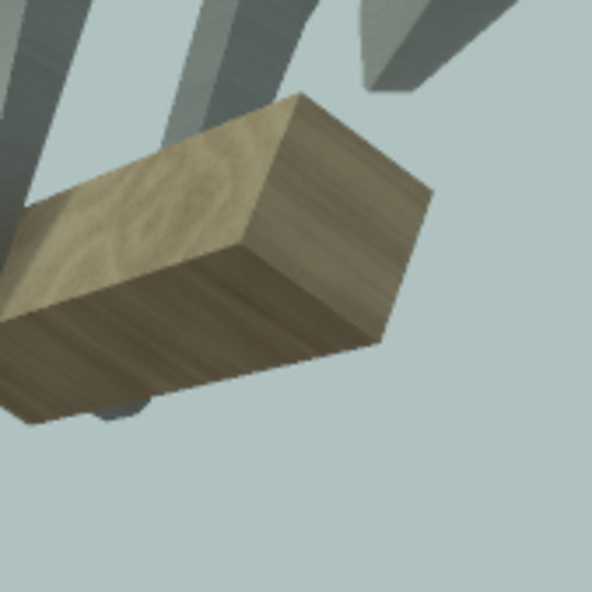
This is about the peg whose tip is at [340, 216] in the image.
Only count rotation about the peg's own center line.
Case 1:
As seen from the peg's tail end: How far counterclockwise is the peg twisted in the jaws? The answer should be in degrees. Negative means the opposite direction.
7

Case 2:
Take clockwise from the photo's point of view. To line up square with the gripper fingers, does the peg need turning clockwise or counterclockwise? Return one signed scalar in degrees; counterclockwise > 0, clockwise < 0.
7
